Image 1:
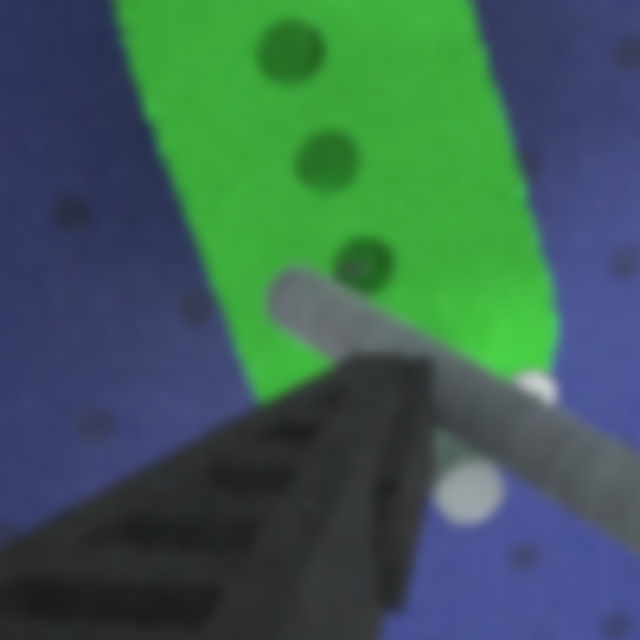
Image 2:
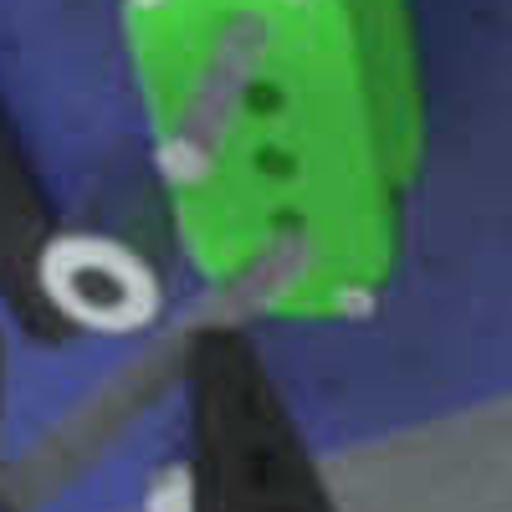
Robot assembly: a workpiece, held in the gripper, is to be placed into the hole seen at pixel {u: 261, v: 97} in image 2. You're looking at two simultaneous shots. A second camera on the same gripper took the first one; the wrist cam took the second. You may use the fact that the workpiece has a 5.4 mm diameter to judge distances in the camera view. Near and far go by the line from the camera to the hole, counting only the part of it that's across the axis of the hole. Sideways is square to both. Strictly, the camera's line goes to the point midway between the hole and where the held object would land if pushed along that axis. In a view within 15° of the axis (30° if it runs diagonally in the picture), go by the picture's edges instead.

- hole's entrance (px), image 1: [363, 266]
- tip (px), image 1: [293, 297]
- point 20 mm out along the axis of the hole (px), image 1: [411, 346]
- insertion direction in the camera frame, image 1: [-0.31, -0.42, 0.85]
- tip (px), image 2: [290, 247]
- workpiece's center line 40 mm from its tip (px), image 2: [62, 446]
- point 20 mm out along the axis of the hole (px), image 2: [218, 196]
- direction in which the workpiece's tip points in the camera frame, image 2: [0.66, -0.42, 0.62]
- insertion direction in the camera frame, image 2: [0.34, -0.55, 0.76]
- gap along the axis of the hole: 19.9 mm
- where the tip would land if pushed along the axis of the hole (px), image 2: [327, 145]
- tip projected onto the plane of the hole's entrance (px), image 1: [259, 221]
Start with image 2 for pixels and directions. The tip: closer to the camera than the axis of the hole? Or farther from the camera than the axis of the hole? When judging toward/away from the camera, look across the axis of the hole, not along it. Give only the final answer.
farther
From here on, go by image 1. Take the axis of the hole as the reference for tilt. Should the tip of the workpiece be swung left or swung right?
It should be swung right.
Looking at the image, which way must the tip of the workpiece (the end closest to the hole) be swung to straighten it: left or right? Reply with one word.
right
